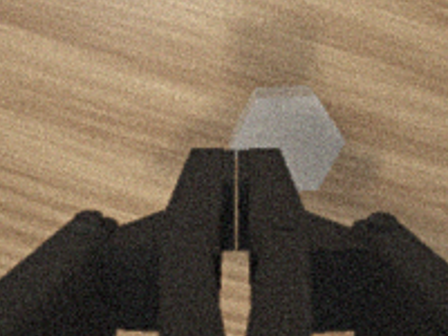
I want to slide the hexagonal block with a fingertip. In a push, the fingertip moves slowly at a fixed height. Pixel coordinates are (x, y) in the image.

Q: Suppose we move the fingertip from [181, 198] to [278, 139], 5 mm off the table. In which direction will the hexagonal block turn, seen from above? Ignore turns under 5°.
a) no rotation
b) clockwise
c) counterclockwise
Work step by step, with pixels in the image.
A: In the image, it goes mostly right.
The center of mass is at [285, 138].
The push's line passes through the center of mass.
Pushing right, through the center of mass, slides it with almost no turn.
Answer: a
